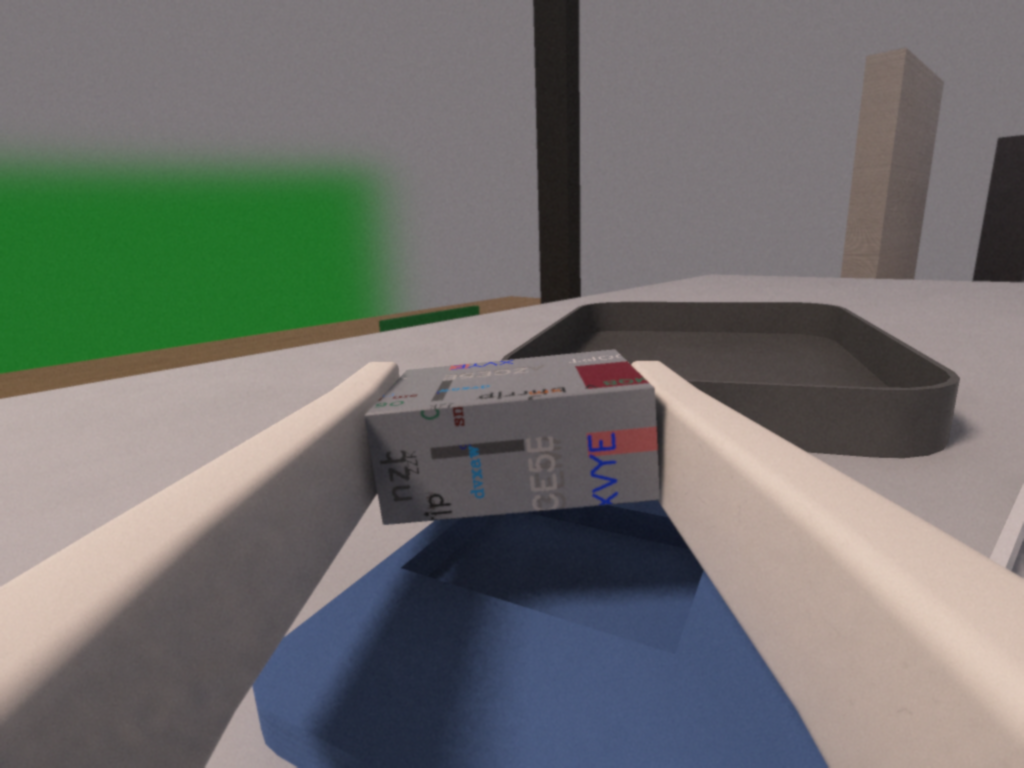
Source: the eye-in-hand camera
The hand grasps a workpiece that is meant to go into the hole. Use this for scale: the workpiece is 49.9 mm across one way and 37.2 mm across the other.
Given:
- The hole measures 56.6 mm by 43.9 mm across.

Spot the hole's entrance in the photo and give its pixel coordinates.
(566, 546)

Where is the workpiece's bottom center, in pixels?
(519, 473)

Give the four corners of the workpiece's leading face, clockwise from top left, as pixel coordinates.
(418, 453), (621, 434), (659, 501), (382, 526)

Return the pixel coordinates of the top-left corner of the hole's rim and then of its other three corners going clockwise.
(400, 567), (502, 483), (718, 527), (675, 654)

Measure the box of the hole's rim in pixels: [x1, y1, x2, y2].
[400, 483, 718, 654]

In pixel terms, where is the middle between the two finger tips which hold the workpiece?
(514, 406)

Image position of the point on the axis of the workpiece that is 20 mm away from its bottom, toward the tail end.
(510, 382)

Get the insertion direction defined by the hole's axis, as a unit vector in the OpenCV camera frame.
[0.04, 0.96, 0.26]

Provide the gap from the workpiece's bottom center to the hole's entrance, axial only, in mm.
17 mm

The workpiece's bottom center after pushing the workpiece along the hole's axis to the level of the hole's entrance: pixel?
(522, 546)

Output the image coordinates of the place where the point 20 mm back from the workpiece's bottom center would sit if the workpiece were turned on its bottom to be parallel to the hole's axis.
(516, 382)

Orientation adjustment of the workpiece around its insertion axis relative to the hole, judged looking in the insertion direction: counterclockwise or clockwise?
clockwise

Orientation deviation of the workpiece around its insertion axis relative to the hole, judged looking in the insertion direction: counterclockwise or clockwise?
counterclockwise

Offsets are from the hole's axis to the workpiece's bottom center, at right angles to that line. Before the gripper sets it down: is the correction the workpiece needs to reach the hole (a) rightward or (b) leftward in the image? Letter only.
a

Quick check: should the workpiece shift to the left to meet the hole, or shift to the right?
It should shift to the right.

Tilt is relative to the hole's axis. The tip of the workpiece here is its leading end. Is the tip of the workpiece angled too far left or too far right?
Too far right

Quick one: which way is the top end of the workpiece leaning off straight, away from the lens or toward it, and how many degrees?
Away from the lens, 2°
